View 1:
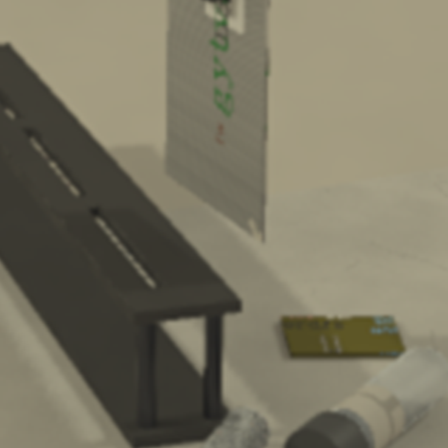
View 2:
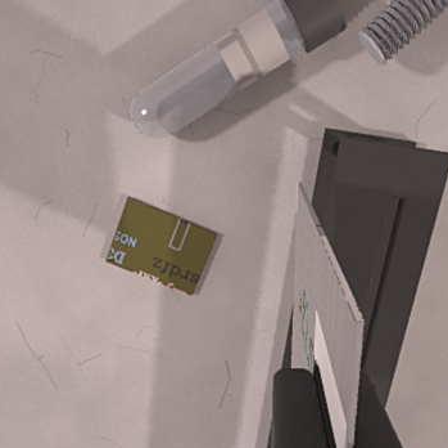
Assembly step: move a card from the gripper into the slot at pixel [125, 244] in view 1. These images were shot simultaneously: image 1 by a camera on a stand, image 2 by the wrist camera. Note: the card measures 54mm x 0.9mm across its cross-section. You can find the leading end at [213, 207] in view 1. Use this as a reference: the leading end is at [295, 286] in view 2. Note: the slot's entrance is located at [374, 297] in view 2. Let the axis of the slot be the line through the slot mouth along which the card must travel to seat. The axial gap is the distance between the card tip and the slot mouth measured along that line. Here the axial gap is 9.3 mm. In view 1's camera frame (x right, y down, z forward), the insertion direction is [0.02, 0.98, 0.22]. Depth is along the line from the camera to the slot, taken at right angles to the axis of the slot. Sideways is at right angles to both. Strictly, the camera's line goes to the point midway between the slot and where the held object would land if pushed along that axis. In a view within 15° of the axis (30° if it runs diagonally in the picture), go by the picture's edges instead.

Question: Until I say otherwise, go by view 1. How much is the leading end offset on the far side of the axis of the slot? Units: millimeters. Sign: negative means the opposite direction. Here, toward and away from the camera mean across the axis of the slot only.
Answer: 4.9
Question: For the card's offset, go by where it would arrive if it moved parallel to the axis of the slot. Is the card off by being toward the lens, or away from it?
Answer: Away from the lens, 4.9 mm.
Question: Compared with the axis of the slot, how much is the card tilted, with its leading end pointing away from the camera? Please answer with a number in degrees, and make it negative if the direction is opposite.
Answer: -0.4
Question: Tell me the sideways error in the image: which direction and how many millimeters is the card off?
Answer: Right, 23.4 mm
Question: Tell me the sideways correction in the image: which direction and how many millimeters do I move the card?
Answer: Left, 23.4 mm
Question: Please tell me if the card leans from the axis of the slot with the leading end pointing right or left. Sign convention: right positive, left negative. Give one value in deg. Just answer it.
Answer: -0.3
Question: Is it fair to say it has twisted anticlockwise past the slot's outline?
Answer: Yes
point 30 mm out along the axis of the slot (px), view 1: [125, 139]
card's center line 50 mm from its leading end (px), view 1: [216, 29]
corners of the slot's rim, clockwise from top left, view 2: [392, 197], [403, 199], [358, 385], [348, 383]
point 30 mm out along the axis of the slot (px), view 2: [400, 343]
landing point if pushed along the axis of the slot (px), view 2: [293, 275]
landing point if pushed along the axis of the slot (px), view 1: [212, 239]
